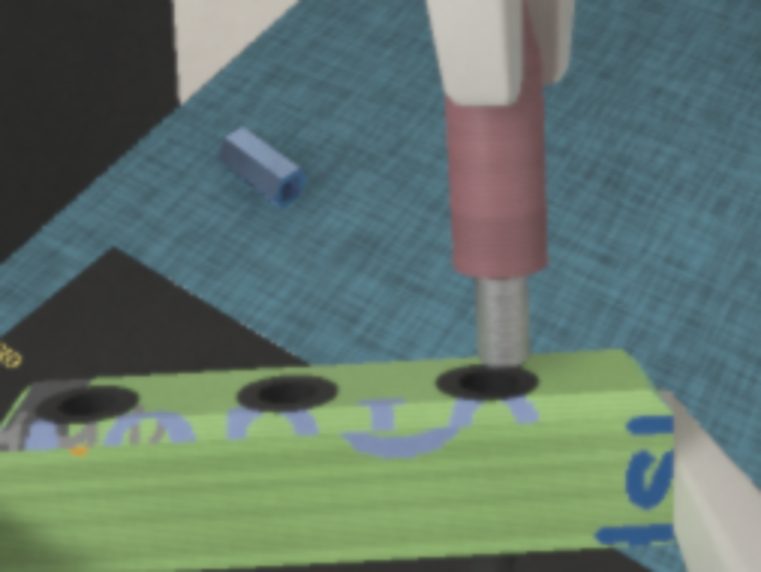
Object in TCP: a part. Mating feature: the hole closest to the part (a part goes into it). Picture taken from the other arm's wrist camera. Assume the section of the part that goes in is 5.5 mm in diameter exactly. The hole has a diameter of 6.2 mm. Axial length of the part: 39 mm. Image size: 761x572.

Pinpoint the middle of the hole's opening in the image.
x=487, y=382
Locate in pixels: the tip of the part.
x=504, y=363
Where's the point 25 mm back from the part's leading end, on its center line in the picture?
x=495, y=129
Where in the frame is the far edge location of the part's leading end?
x=504, y=356
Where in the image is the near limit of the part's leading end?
x=504, y=370
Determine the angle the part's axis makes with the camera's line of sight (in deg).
68°
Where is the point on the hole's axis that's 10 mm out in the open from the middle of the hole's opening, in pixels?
x=484, y=290
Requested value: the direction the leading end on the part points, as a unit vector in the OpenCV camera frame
[0.07, 0.96, 0.27]
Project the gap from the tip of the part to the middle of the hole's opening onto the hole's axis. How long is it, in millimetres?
2 mm
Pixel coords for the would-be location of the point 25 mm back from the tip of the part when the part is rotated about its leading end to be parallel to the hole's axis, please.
x=498, y=127
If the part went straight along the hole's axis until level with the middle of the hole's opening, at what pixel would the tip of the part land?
x=504, y=378
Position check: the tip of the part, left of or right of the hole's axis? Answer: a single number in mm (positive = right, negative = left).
2
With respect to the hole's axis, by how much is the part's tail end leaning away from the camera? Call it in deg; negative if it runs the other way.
-2
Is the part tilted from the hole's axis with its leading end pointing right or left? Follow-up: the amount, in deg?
right, 1°
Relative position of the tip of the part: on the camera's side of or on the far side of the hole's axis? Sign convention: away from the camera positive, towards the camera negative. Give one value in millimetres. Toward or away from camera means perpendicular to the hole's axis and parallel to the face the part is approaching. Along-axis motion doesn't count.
1
